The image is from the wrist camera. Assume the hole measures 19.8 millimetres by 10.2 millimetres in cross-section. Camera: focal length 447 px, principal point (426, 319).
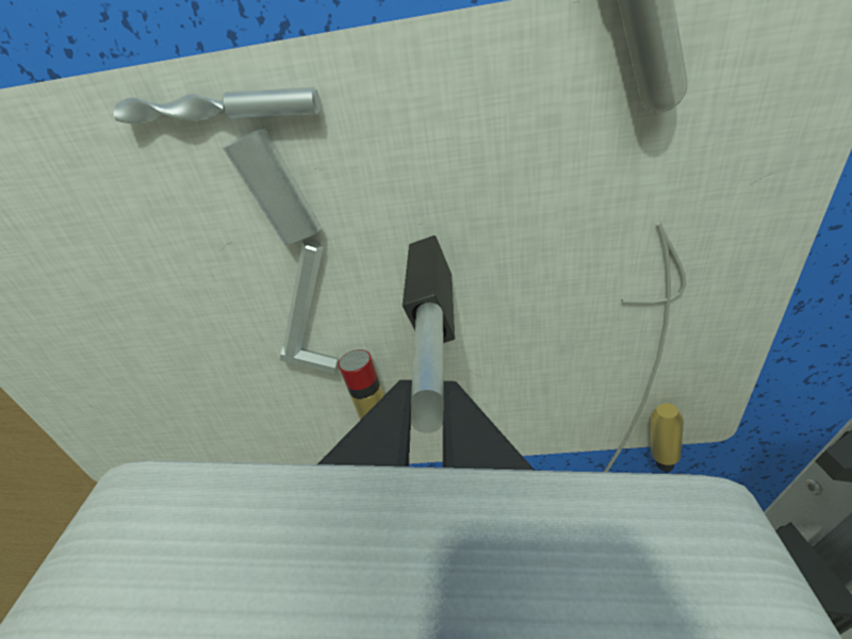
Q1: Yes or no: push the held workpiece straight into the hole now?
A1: No. Turn the held workpiece 22° counterclockwise, as seen from its rear end. Then push it straight in.
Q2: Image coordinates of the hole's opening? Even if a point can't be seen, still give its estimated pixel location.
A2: (429, 323)
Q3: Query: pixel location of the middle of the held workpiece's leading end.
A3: (429, 323)
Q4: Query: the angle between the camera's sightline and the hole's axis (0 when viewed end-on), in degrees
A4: 37°
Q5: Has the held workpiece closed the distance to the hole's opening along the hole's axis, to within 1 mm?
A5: Yes
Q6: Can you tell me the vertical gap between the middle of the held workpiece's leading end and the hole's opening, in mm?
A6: 0.2 mm
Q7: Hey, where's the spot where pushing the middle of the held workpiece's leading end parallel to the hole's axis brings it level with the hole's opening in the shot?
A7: (429, 323)
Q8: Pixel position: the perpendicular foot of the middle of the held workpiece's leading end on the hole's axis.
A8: (429, 323)
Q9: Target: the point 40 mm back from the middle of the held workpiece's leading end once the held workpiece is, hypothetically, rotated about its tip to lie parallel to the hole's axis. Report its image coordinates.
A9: (427, 399)
